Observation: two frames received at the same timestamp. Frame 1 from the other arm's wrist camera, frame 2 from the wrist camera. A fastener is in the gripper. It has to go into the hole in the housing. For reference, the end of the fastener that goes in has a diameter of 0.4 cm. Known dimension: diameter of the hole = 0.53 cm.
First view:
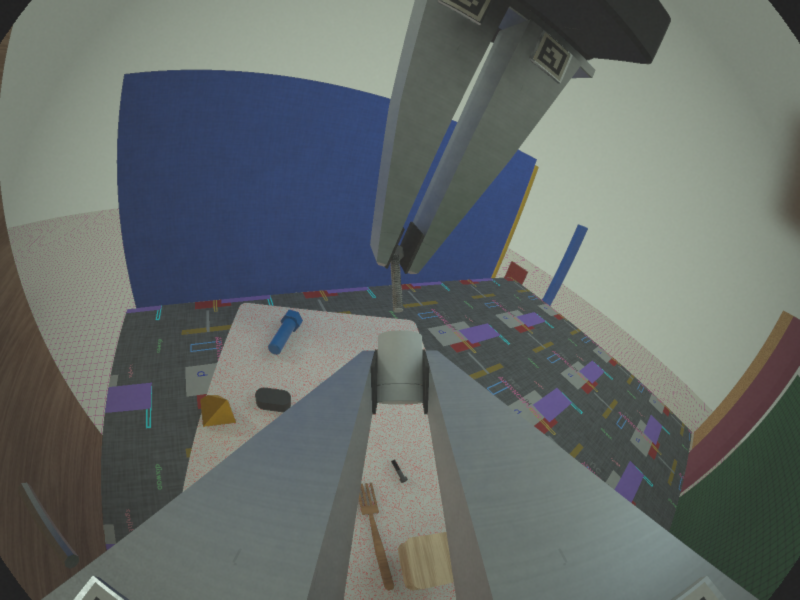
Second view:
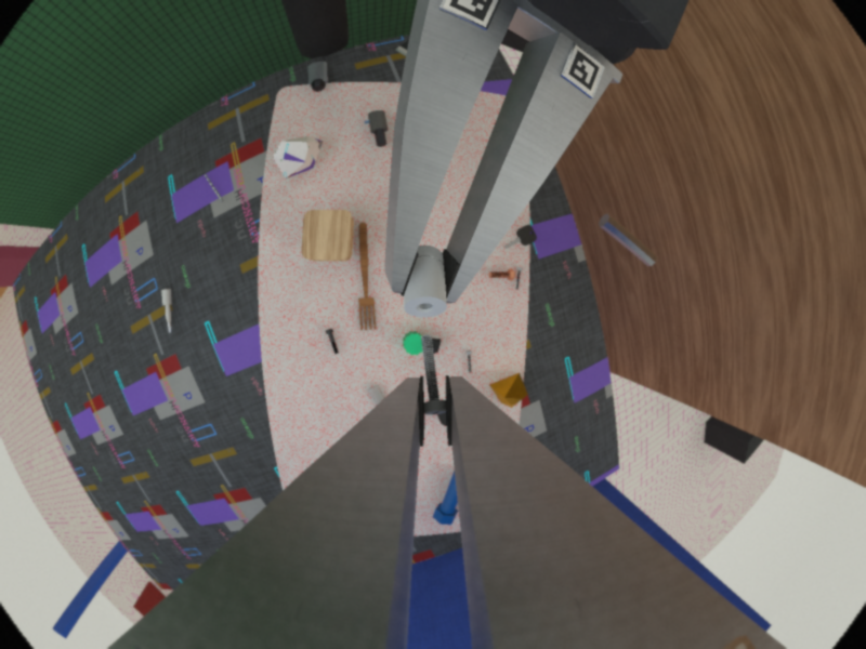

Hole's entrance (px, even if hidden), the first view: (399, 337)
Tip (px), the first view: (398, 310)
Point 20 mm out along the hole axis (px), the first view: (399, 288)
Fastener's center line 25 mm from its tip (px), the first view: (394, 255)
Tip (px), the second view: (426, 336)
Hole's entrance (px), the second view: (425, 307)
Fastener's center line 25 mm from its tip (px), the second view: (434, 404)
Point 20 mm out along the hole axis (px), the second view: (427, 358)
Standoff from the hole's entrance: 11.1 mm
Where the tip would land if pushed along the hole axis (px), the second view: (425, 310)
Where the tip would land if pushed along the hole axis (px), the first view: (398, 338)
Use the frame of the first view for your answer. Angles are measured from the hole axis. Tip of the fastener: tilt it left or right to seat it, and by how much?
Left by 4°
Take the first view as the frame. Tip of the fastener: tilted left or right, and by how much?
Right by 4°
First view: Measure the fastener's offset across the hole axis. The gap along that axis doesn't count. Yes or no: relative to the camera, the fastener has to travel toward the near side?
Yes
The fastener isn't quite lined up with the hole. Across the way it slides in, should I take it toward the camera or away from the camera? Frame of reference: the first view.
toward
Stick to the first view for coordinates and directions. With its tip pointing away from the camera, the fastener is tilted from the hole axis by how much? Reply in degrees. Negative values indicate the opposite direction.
2
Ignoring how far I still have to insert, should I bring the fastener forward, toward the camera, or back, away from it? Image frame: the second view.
I should bring it forward.
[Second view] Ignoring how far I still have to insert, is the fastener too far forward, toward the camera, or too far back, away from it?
It's too far back.
